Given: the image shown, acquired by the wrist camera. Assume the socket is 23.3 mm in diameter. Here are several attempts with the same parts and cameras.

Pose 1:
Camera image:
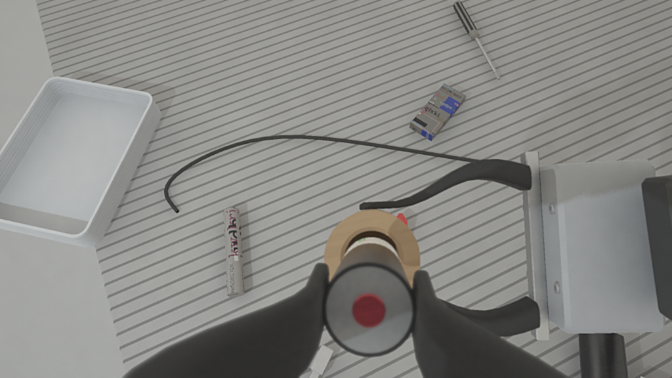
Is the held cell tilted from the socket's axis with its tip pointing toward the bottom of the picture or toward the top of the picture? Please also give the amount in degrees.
0.0°
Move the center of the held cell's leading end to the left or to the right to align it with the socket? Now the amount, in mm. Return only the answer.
0.0 mm
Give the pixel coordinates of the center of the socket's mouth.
[371, 258]
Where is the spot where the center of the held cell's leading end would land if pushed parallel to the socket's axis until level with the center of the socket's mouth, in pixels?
[371, 258]
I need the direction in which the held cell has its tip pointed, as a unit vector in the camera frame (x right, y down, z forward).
[0.09, 0.03, 1.00]

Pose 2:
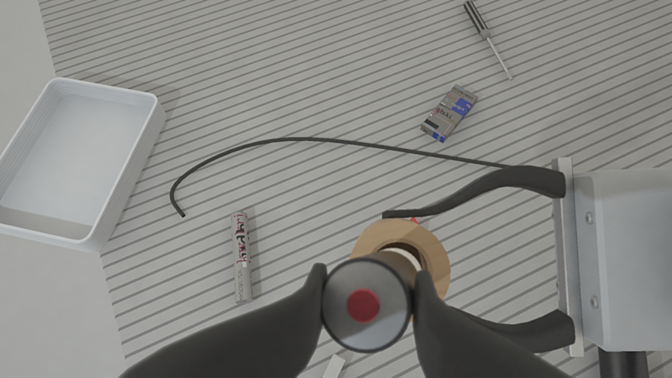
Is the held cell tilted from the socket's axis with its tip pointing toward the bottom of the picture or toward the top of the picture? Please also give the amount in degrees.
down, 4.0°
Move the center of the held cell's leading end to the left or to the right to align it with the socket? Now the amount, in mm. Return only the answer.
right, 2.4 mm
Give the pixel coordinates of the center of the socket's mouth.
[398, 271]
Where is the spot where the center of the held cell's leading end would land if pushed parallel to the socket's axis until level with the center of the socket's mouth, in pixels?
[392, 272]
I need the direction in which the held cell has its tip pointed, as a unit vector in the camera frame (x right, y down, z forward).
[0.22, 0.10, 0.97]

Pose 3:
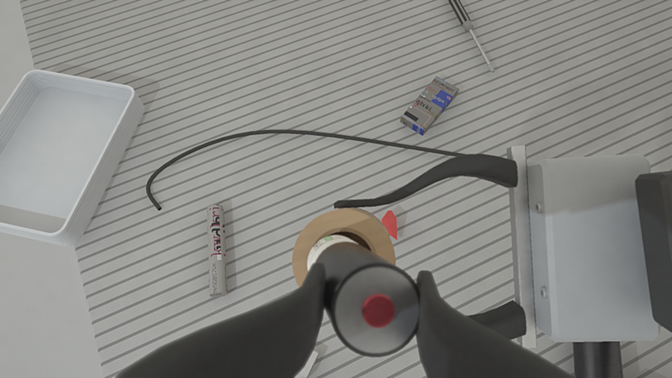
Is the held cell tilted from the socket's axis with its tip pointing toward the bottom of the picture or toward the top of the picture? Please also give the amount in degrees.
up, 0.3°
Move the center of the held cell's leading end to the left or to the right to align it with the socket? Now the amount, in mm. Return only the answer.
right, 2.5 mm
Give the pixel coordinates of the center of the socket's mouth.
[343, 261]
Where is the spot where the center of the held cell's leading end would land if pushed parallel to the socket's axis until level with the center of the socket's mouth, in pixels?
[336, 260]
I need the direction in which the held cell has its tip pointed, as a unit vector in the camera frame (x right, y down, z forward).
[-0.13, 0.01, 0.99]

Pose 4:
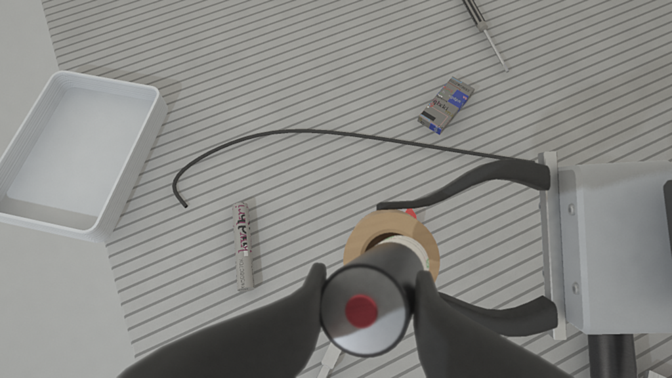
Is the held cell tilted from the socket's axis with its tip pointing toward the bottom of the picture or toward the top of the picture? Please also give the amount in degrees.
down, 0.4°
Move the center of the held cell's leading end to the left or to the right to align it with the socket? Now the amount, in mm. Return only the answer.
left, 2.6 mm
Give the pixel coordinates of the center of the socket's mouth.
[391, 260]
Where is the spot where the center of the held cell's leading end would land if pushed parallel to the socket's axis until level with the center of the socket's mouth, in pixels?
[397, 255]
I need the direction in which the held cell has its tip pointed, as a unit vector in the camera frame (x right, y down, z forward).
[0.26, 0.01, 0.97]

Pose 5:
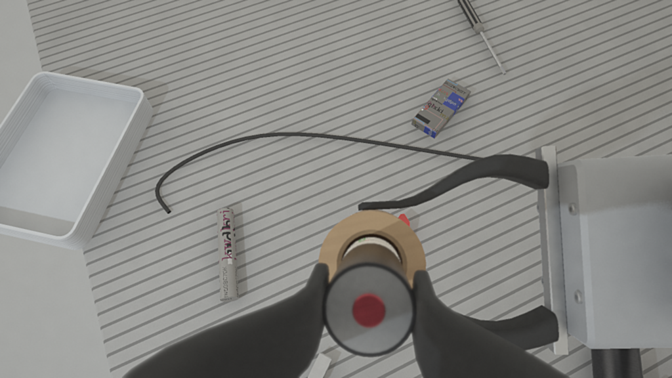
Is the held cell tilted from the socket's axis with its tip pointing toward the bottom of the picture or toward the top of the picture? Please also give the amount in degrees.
0.0°
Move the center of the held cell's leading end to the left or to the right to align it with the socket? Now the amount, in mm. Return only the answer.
right, 0.1 mm
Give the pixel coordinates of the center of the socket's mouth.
[371, 265]
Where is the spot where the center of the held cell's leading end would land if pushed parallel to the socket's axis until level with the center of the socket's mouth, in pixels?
[371, 265]
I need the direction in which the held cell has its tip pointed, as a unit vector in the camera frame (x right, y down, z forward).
[0.09, 0.03, 1.00]

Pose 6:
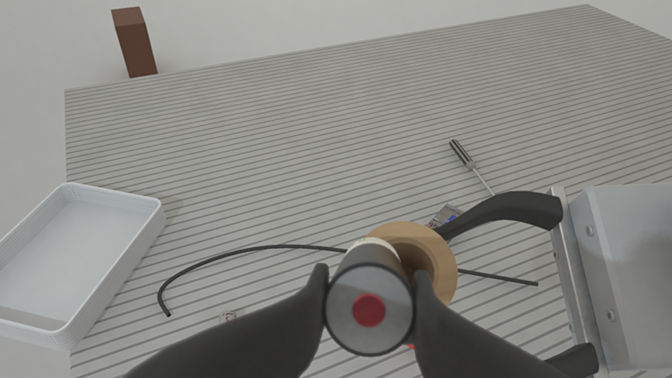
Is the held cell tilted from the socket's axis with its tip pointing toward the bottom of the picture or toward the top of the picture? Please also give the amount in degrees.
up, 21.9°
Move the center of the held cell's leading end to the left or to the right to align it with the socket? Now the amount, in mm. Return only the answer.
right, 12.4 mm
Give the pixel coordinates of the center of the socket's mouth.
[404, 270]
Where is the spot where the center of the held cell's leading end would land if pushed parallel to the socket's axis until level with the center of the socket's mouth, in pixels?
[371, 268]
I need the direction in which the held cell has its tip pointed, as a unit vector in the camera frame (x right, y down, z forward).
[0.09, 0.03, 1.00]
